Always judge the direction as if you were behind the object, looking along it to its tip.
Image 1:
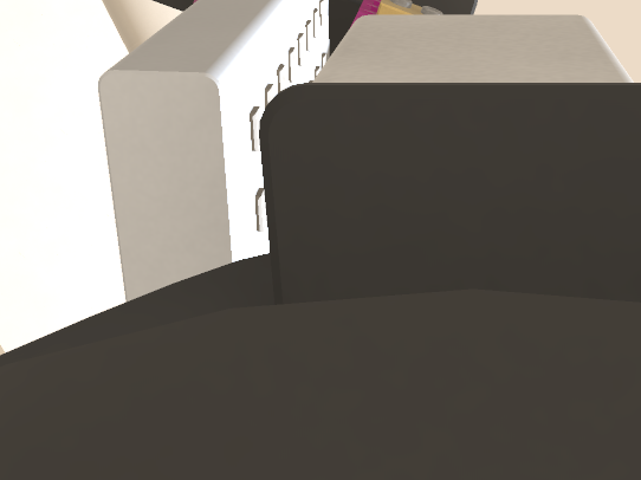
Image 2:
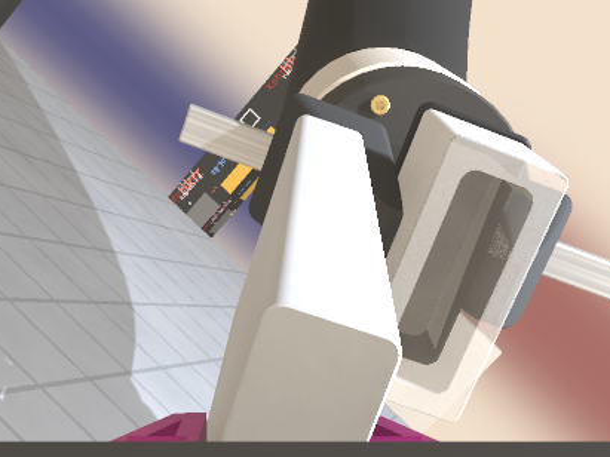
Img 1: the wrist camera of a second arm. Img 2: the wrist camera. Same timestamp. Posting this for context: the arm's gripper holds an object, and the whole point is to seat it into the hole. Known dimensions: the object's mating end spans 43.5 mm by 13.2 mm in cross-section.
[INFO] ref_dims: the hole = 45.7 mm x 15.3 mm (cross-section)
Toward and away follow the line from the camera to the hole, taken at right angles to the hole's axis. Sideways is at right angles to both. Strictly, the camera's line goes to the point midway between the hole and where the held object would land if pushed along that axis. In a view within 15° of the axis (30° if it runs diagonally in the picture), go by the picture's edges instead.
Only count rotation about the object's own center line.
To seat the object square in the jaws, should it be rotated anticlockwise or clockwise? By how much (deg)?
anticlockwise, 18°
